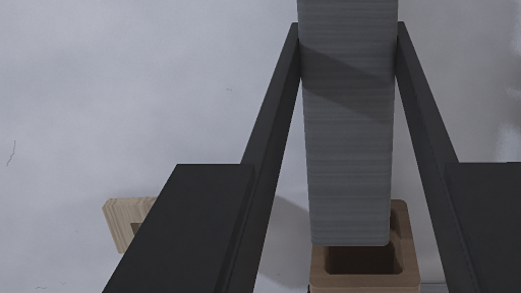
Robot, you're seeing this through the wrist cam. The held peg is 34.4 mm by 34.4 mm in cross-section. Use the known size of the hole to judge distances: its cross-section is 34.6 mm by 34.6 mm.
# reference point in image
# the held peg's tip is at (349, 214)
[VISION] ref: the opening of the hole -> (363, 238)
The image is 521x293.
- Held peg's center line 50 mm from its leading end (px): (348, 125)
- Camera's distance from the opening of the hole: 20.9 cm
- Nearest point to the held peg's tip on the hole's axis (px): (363, 222)
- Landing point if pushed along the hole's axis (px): (349, 229)
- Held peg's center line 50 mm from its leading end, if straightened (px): (348, 125)
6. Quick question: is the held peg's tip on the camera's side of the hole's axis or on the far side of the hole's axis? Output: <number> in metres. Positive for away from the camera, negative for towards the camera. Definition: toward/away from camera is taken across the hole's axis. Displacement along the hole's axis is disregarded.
0.0046
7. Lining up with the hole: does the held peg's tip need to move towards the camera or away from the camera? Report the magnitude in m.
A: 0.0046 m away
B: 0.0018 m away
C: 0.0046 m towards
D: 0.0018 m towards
C
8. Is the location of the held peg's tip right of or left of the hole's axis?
Left
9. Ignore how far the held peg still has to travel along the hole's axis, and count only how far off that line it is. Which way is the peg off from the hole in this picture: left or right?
left
